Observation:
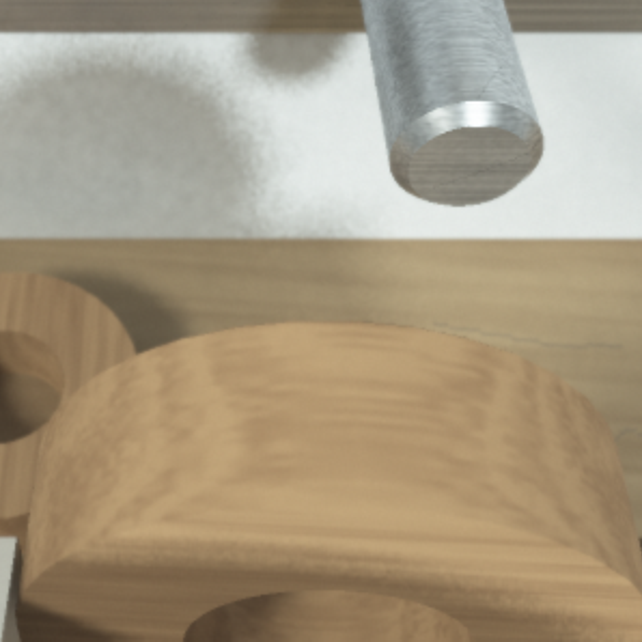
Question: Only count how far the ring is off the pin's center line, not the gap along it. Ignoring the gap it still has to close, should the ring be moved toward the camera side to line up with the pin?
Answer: No
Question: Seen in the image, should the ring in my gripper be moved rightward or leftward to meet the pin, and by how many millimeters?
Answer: Rightward, 19.6 mm
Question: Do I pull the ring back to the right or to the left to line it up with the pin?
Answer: right
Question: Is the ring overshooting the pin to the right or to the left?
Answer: left
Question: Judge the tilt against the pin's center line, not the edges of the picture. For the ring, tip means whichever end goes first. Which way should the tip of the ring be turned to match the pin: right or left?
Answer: Left
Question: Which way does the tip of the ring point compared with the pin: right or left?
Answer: Right
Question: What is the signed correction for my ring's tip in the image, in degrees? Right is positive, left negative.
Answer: -3.0°
